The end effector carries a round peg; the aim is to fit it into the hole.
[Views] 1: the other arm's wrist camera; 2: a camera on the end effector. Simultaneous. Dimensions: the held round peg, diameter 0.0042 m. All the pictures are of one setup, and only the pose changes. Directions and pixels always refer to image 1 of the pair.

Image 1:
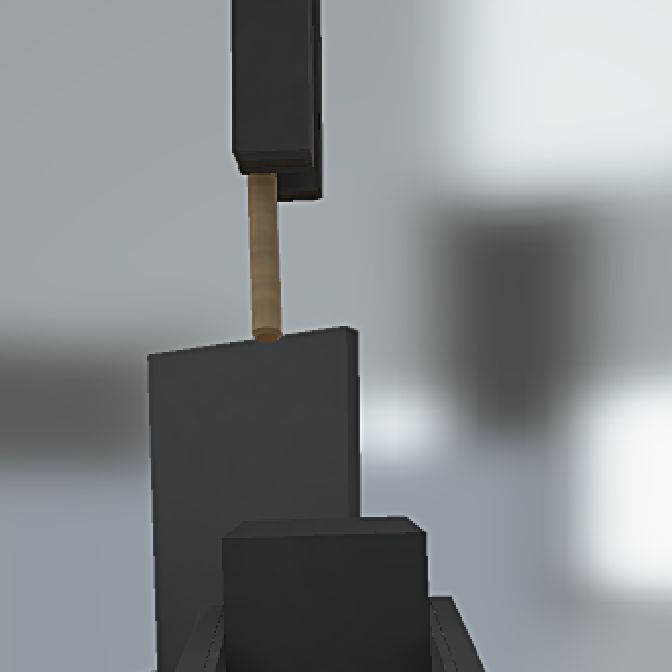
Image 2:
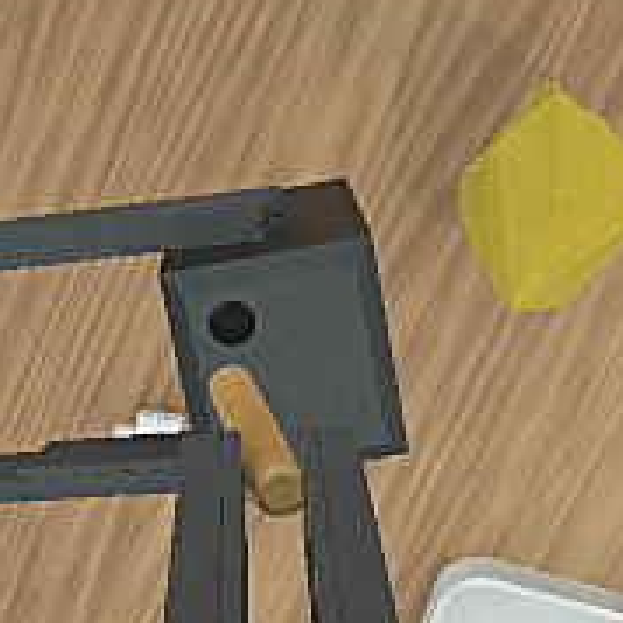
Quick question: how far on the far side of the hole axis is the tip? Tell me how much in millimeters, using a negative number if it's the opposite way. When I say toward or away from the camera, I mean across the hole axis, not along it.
0.1
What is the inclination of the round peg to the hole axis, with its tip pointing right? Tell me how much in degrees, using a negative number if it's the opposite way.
0
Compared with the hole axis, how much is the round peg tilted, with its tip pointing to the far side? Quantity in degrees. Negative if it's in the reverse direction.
-7
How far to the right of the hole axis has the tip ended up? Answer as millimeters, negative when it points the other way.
-0.3
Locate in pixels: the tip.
[267, 338]
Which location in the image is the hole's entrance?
[275, 523]

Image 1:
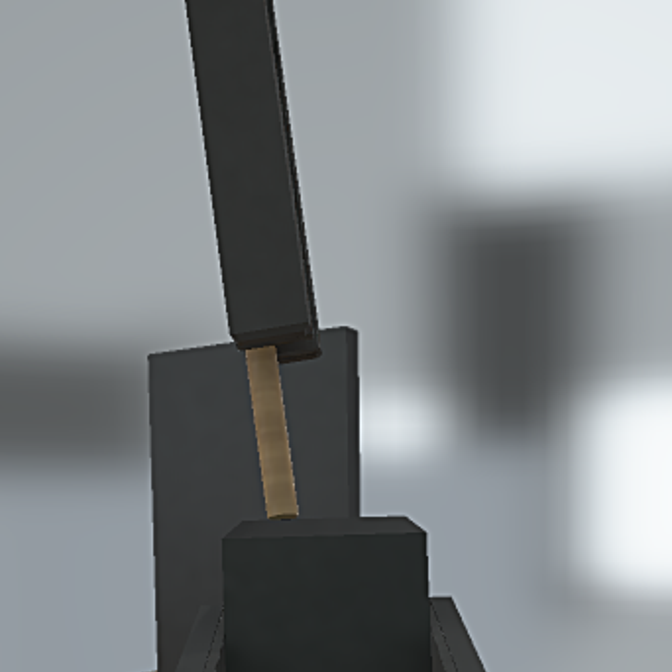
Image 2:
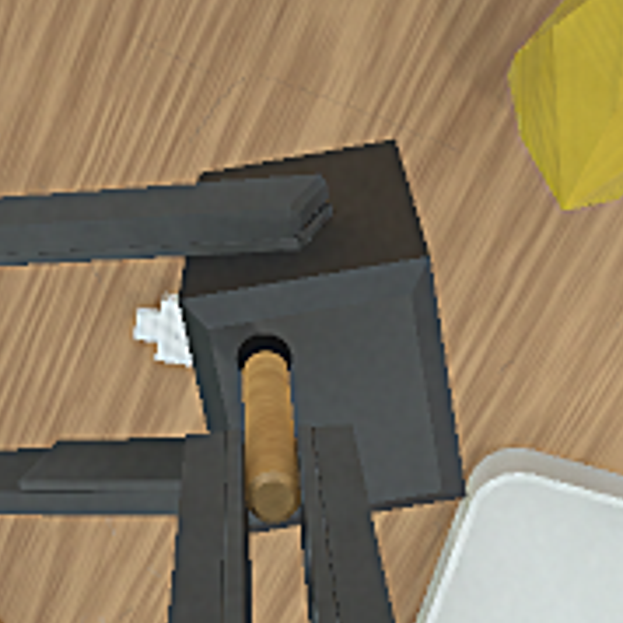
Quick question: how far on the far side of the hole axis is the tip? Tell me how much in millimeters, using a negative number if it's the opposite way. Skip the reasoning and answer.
-0.1
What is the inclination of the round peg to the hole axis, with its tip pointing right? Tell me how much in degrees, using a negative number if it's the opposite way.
6
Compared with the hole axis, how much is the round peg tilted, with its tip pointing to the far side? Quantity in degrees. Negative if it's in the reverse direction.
-3
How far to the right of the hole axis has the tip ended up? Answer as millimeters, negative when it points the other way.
1.1
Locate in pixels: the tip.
[283, 520]
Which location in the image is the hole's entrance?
[275, 523]

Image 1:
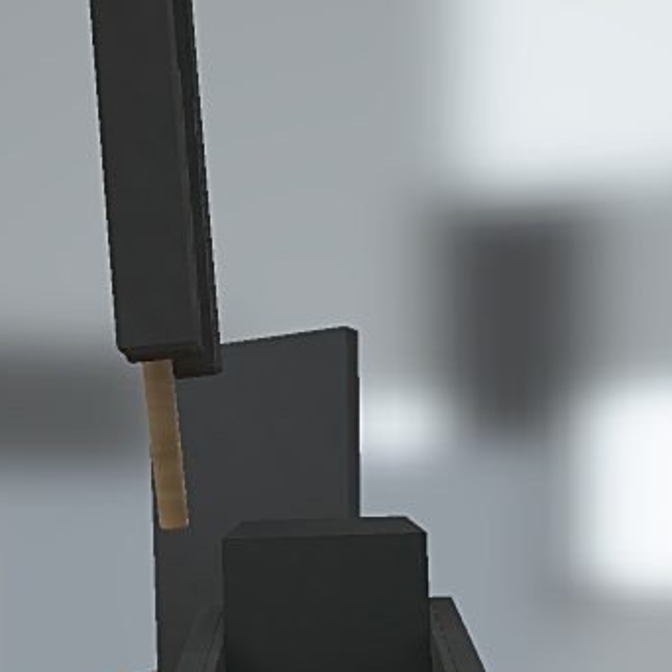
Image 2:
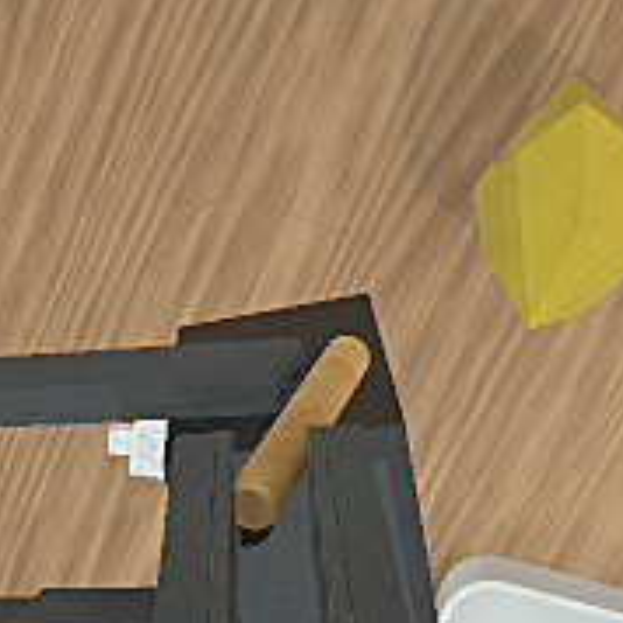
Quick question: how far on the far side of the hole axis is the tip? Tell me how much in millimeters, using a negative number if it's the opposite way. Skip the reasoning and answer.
14.6
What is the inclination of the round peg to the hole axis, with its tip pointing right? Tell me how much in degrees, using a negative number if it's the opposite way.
3
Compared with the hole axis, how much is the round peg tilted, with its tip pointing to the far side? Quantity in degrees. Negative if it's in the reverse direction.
17
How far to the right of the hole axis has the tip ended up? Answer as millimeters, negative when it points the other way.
-14.1
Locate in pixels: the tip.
[174, 528]
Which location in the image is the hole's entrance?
[275, 523]
